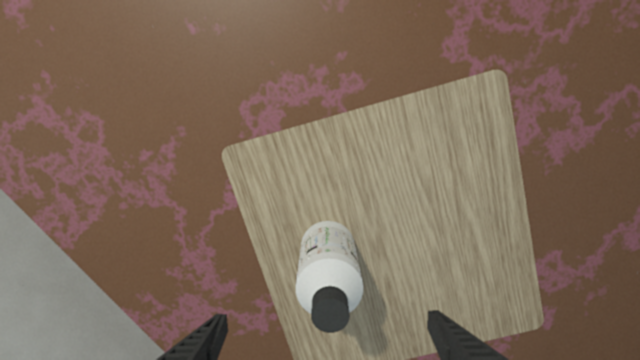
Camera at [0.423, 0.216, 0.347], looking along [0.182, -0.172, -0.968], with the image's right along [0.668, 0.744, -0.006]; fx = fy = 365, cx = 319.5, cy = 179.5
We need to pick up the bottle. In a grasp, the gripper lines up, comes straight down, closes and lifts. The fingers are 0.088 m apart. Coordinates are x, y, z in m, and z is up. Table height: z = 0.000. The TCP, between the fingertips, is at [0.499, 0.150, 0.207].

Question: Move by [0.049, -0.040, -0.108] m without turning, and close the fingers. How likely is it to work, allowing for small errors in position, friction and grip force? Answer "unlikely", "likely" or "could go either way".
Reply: likely

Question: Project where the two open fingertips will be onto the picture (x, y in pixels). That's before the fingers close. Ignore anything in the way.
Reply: [272, 306] and [386, 304]

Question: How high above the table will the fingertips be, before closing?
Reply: 0.099 m

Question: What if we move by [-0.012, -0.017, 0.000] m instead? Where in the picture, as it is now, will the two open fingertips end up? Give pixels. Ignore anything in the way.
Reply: [181, 326] and [379, 323]

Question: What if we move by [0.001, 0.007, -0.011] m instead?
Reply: [245, 299] and [432, 296]
